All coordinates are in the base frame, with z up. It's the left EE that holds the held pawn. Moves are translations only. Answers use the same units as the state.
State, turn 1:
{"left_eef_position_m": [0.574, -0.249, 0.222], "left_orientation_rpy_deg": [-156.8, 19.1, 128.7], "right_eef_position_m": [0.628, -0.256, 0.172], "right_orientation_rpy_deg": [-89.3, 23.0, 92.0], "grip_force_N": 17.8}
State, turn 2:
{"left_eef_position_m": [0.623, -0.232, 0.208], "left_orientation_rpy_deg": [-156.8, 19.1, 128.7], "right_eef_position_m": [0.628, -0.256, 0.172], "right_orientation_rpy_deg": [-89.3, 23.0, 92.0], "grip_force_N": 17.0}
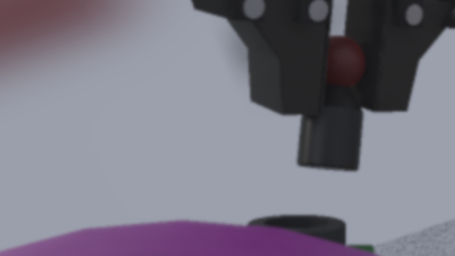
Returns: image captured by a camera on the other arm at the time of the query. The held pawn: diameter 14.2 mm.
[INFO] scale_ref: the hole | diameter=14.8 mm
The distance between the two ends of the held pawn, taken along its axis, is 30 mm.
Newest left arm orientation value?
[-156.8, 19.1, 128.7]
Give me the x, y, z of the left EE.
[0.623, -0.232, 0.208]
